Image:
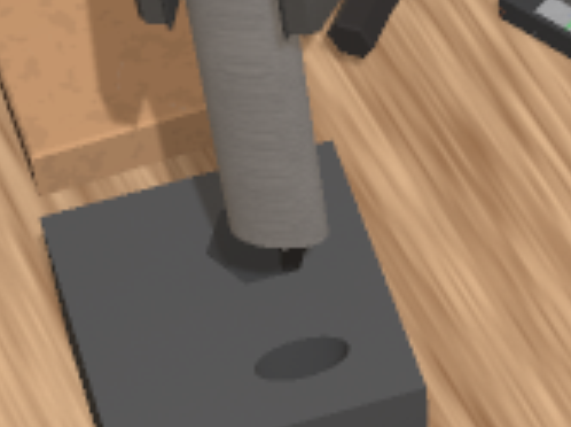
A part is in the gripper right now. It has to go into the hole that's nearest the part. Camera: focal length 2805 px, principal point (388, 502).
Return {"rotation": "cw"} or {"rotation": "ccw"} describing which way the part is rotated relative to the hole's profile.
{"rotation": "cw"}
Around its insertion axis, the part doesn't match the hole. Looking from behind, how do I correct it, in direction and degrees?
Counter-clockwise by 25.9°
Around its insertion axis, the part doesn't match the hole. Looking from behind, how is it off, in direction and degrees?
Clockwise by 25.9°
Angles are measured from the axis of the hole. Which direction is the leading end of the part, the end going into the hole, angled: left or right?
right
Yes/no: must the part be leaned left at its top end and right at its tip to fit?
no
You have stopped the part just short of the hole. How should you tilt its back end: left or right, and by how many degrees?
Right, 2.0°
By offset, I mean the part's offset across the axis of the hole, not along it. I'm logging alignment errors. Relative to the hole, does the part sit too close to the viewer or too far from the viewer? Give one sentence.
It sits too far from the viewer.
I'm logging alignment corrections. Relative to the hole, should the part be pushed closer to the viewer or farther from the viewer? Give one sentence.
It should be pushed closer to the viewer.
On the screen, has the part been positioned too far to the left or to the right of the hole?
It has been positioned too far to the left.
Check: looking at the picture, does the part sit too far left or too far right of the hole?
Too far left
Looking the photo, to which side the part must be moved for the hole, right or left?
Right
